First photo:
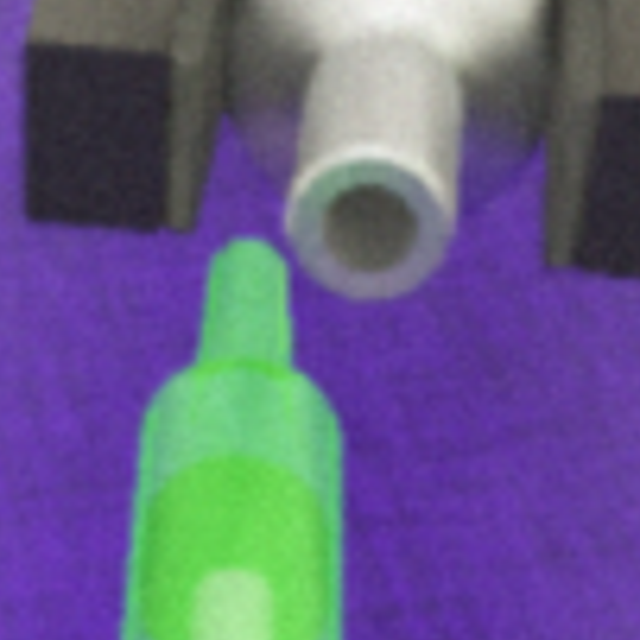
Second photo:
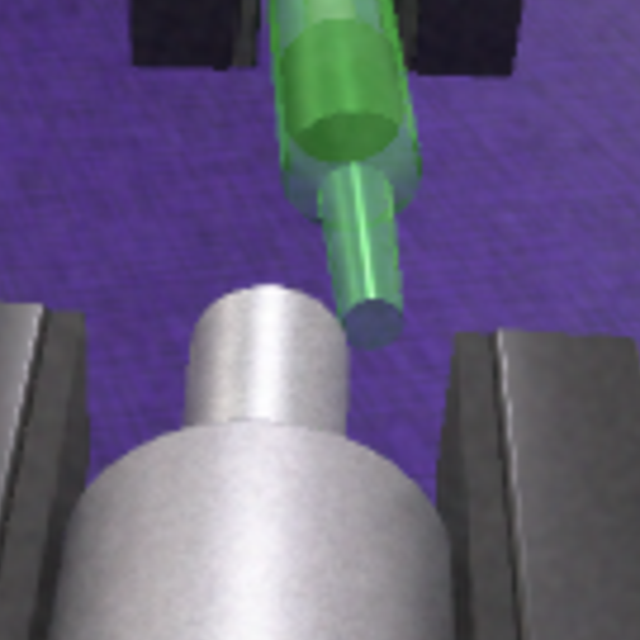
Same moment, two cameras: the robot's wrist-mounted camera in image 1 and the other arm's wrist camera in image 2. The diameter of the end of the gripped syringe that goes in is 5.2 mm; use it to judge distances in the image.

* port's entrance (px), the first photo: [368, 229]
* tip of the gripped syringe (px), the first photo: [248, 273]
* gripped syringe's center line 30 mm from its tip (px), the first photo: [234, 580]
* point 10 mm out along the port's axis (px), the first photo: [358, 315]
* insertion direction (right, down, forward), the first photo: [0.09, -0.67, 0.74]
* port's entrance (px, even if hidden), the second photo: [269, 346]
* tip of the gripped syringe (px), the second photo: [372, 324]
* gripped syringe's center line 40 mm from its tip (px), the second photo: [331, 20]
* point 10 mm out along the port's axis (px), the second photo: [274, 252]
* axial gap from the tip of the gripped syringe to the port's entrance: 4.3 mm
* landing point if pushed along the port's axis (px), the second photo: [372, 366]
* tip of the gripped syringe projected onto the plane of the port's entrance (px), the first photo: [255, 237]
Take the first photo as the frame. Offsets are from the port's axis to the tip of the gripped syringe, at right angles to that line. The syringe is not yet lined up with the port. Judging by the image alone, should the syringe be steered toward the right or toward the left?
Toward the right
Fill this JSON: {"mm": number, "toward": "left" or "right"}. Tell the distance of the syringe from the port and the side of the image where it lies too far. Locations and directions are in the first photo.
{"mm": 6.4, "toward": "left"}
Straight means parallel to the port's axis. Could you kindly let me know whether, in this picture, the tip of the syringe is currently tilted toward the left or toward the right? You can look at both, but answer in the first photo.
The tip is tilted toward the left.
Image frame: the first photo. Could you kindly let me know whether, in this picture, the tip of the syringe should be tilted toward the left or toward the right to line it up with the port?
The tip should be tilted toward the right.
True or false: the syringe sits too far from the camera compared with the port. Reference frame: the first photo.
True
